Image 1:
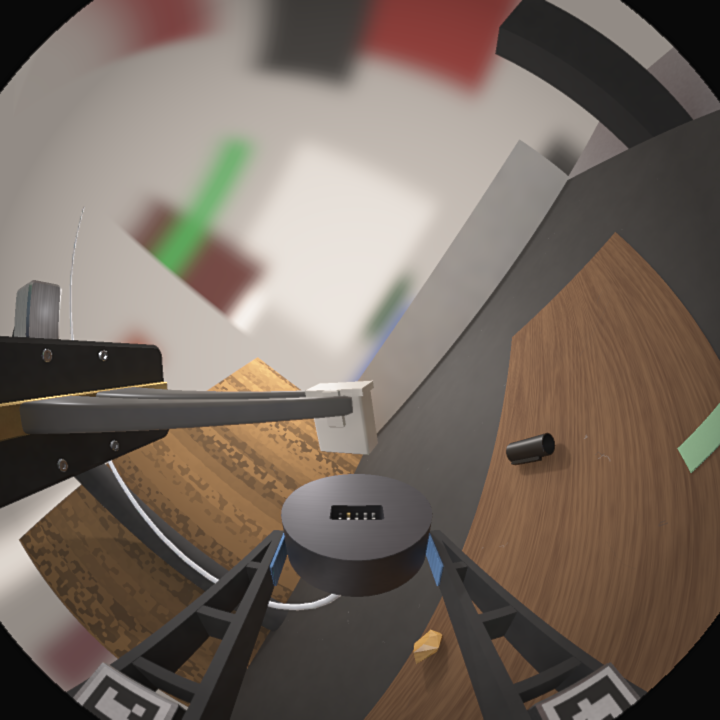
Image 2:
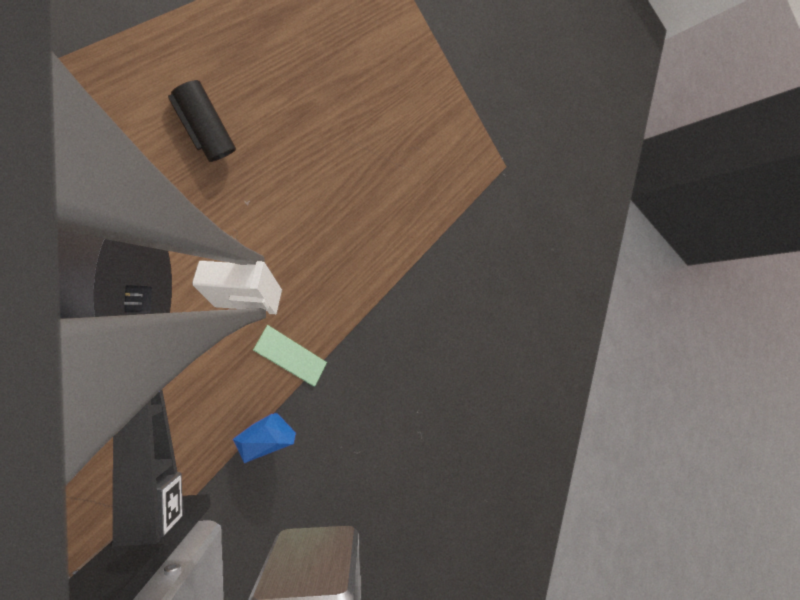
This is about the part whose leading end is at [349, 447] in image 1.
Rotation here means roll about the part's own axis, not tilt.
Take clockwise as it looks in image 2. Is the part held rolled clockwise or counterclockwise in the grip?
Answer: clockwise
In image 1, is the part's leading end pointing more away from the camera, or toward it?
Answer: away
